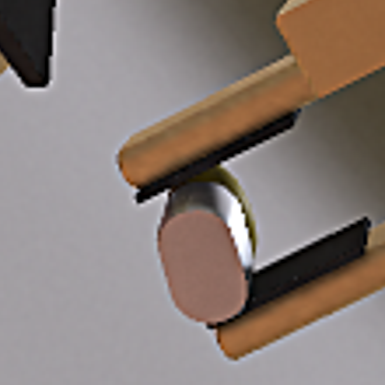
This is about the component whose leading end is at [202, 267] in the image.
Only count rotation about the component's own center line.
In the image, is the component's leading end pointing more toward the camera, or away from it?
toward
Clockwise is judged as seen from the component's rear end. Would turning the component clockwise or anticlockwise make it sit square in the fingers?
clockwise
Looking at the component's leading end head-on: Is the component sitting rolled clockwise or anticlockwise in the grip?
clockwise
